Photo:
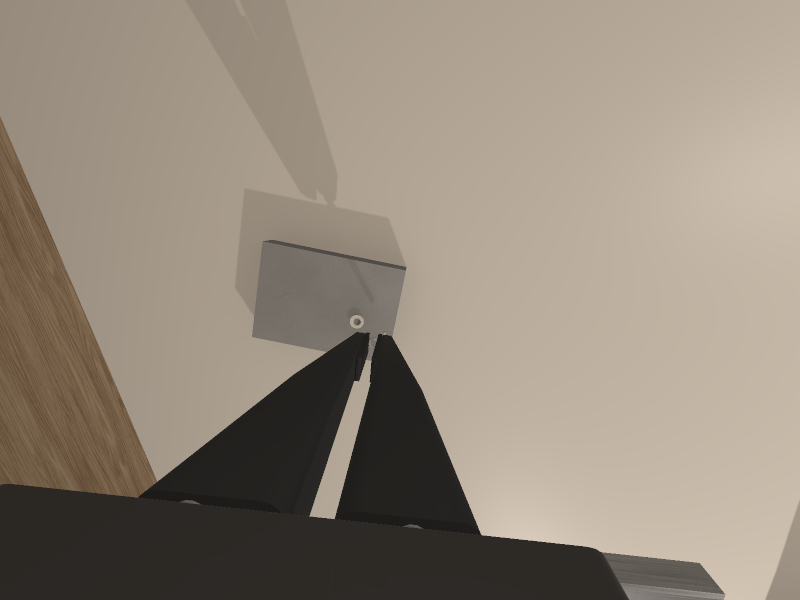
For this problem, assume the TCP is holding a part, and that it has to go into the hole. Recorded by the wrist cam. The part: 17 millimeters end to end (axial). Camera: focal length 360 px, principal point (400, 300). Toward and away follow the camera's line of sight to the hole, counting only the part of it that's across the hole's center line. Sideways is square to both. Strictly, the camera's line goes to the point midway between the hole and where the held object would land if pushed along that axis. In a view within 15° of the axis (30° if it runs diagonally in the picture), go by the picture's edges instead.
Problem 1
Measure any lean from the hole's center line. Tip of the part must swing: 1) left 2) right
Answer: 1
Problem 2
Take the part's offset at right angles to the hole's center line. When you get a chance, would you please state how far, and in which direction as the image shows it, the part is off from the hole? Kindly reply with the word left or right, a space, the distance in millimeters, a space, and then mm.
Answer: right 14.9 mm
